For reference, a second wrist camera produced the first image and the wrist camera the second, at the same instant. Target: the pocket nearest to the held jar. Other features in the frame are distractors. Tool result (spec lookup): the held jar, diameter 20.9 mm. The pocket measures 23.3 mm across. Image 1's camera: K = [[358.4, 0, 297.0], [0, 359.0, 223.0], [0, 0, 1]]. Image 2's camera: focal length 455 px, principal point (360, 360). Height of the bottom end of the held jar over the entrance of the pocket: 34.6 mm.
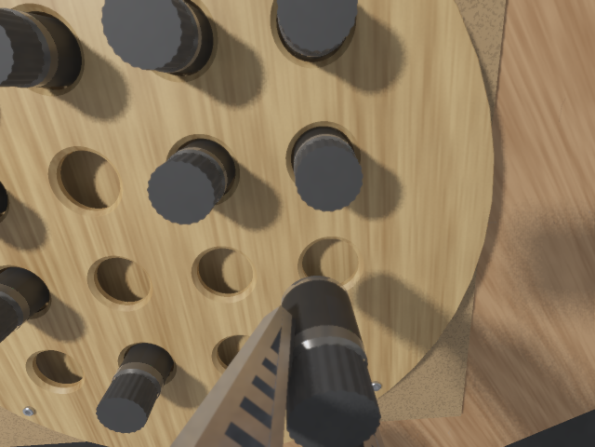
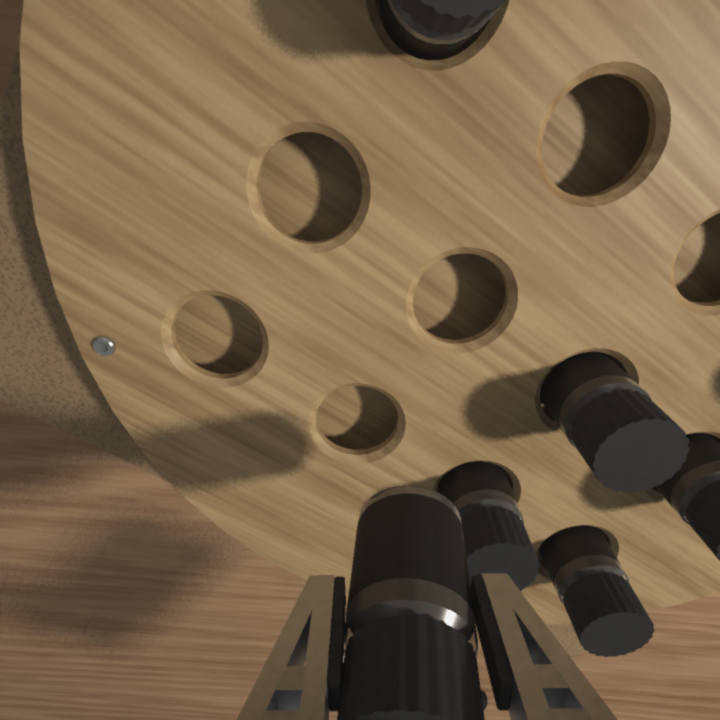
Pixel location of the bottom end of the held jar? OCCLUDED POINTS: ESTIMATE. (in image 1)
(314, 300)
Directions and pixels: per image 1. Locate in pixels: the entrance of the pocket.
(330, 266)
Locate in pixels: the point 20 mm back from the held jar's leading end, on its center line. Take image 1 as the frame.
(322, 349)
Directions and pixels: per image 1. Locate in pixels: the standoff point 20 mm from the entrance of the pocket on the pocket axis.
(335, 294)
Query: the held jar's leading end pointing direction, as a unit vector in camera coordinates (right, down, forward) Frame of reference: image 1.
[-0.06, -0.44, 0.89]
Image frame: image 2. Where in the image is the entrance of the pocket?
(357, 425)
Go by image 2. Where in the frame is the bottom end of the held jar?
(409, 517)
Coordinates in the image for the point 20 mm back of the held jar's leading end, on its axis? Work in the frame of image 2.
(409, 607)
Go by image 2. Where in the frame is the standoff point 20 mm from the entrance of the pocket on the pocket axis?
(356, 474)
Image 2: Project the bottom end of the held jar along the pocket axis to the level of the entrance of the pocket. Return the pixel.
(397, 422)
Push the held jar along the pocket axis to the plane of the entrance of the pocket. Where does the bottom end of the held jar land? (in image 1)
(310, 249)
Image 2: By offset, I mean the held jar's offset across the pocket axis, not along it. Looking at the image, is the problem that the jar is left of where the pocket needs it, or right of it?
It's right of it.
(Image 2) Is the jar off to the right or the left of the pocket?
It's off to the right.
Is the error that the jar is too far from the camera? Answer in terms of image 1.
No
